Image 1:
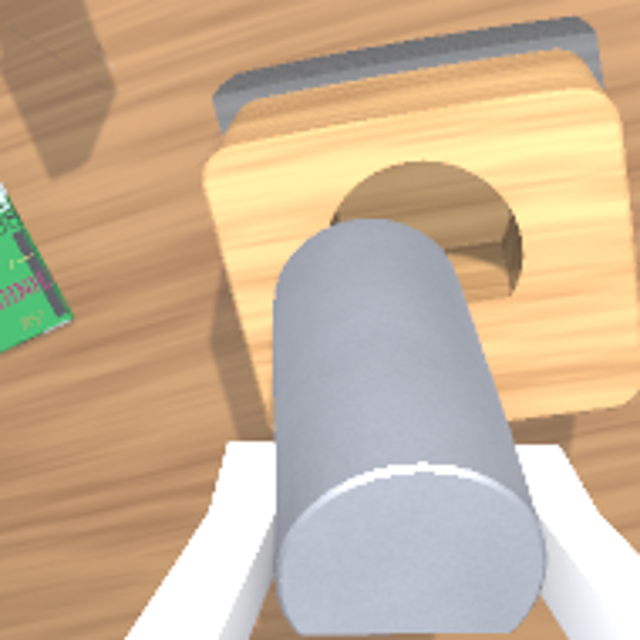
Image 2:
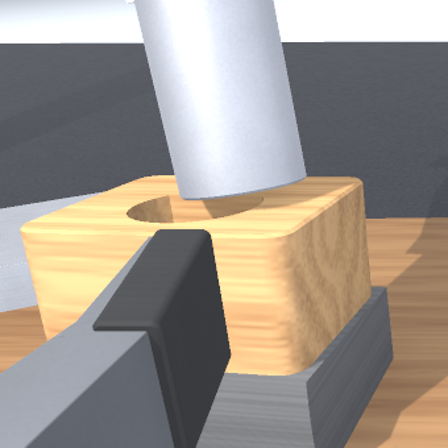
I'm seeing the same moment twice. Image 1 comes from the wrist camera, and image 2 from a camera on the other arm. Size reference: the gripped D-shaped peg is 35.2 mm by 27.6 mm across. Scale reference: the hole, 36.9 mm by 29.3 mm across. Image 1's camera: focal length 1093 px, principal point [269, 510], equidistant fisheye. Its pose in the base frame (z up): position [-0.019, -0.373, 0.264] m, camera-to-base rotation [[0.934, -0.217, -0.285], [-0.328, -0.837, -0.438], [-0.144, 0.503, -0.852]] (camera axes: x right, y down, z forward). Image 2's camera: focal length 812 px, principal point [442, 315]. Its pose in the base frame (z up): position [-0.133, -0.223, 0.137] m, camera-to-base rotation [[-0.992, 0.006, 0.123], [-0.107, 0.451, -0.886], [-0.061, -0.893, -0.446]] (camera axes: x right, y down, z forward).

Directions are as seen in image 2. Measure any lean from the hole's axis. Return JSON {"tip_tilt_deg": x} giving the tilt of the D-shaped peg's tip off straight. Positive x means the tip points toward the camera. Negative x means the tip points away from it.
{"tip_tilt_deg": 6}
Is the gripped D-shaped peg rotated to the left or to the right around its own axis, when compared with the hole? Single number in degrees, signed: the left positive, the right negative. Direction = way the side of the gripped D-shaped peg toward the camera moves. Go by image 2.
14
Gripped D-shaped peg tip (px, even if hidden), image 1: [367, 304]
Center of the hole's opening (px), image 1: [424, 255]
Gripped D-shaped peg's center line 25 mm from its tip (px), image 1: [378, 370]
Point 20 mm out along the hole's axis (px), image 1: [424, 298]
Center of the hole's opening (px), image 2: [196, 205]
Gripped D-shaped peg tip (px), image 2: [244, 187]
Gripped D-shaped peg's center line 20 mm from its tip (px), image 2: [229, 115]
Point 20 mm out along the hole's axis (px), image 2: [184, 132]
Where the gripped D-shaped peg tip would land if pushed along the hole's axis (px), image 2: [246, 200]
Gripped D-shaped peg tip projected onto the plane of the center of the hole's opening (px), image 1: [368, 296]
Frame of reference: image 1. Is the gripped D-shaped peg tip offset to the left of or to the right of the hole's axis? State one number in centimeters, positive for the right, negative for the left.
-1.0
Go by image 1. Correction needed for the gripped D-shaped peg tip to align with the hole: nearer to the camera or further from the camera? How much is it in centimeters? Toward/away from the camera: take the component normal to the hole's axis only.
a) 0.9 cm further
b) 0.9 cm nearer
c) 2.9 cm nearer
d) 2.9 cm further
b
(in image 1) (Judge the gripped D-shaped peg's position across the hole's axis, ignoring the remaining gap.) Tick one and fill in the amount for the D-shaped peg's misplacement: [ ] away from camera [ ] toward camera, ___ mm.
Away from camera, 9 mm
